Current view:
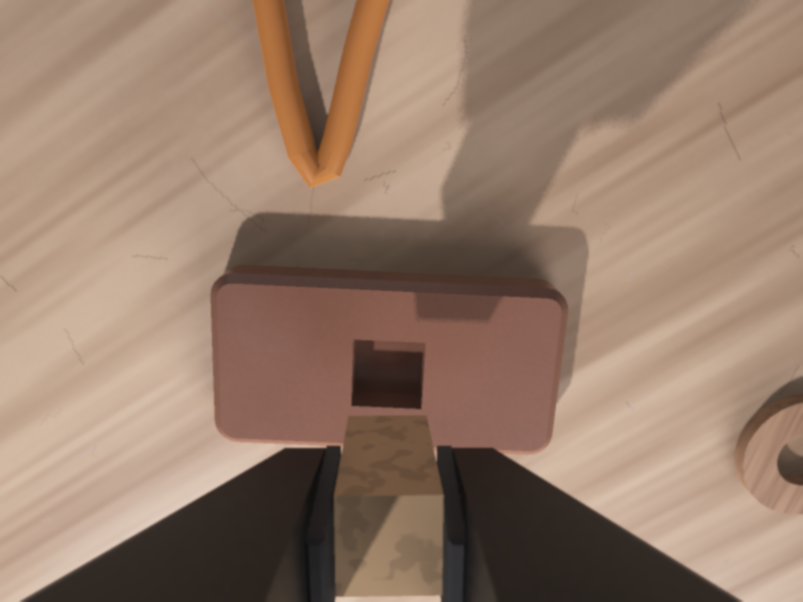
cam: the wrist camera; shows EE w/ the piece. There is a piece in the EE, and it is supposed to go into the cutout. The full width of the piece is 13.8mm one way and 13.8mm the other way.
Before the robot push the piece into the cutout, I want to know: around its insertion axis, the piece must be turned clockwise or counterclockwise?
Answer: Clockwise
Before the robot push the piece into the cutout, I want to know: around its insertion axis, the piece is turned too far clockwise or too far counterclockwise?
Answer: Too far counterclockwise
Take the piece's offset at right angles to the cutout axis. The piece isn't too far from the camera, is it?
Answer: Yes, it is.
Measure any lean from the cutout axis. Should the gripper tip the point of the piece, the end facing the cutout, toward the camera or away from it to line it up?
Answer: Toward the camera
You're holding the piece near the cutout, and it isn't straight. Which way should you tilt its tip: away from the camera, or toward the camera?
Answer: toward
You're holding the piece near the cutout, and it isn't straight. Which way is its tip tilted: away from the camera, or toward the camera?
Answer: away
